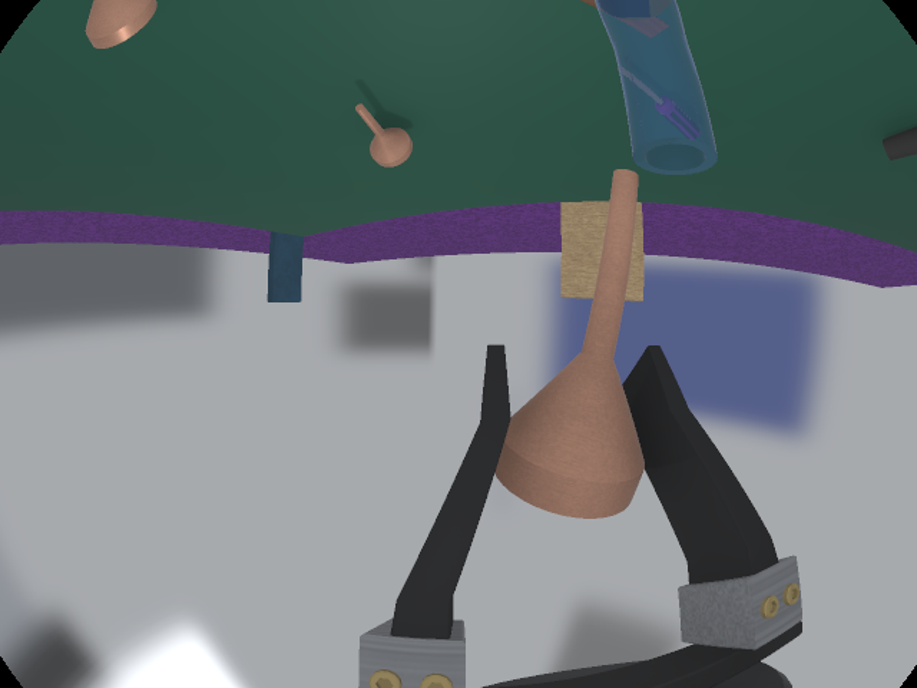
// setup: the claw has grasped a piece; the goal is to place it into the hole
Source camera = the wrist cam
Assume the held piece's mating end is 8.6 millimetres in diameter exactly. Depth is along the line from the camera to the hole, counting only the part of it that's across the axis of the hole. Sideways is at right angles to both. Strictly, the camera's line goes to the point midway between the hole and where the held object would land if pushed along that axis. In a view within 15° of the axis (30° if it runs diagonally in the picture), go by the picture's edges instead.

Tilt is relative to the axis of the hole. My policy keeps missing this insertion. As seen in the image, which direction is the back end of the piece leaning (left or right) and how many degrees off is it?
Left, 9 degrees
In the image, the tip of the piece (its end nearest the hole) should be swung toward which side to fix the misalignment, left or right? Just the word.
left
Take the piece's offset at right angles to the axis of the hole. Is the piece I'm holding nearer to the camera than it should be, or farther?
It's farther than it should be.
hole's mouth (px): (675, 158)
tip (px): (625, 174)
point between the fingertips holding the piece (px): (570, 370)
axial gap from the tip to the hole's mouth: 4 mm
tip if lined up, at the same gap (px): (677, 171)
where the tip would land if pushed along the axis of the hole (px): (624, 161)
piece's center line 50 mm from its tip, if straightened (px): (625, 364)
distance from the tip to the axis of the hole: 14 mm
